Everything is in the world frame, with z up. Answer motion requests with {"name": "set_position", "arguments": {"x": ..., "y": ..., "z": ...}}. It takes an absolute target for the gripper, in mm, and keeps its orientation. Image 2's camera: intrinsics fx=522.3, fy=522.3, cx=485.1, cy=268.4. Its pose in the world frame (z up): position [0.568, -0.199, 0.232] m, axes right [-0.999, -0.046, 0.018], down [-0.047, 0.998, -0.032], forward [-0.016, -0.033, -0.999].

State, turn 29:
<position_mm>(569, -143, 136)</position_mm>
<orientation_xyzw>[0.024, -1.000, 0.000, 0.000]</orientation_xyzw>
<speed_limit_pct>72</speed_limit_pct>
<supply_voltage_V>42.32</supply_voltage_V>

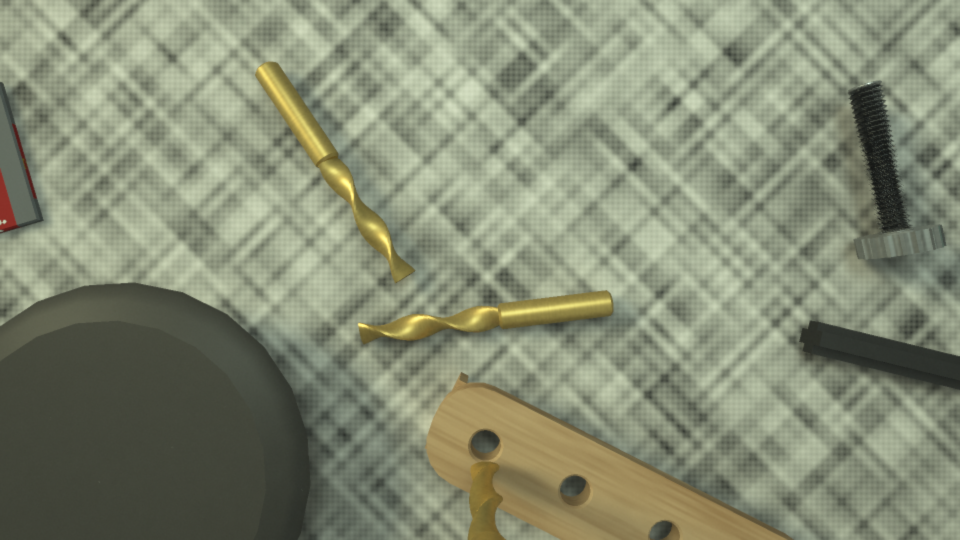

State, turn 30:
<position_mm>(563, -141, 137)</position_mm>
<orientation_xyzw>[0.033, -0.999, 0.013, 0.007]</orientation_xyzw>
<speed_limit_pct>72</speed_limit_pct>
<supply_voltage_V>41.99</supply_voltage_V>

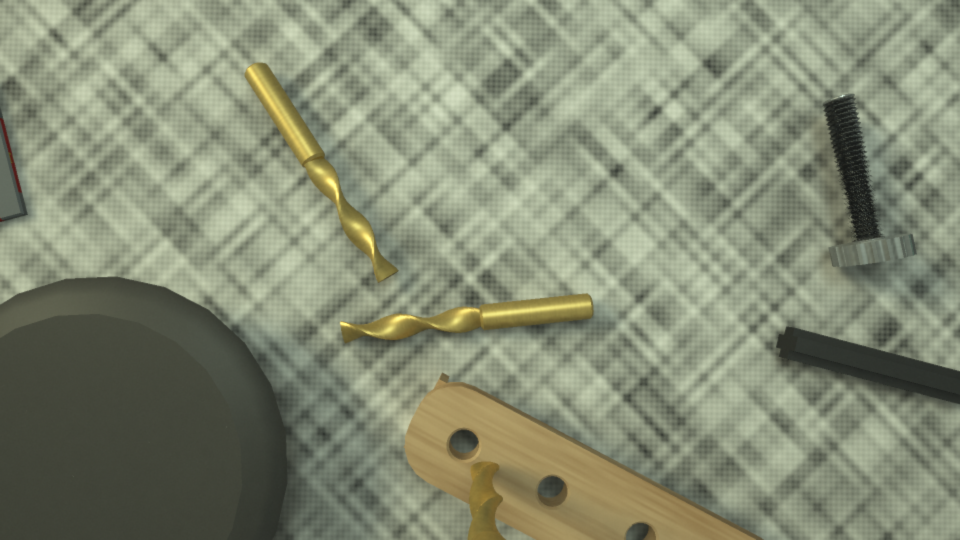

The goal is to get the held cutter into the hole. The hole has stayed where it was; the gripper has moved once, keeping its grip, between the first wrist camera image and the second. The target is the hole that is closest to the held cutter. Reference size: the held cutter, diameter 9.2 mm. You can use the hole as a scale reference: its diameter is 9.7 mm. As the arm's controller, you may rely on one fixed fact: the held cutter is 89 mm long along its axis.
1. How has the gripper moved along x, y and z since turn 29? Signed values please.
(-6, 2, 1)

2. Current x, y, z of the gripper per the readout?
(563, -141, 137)
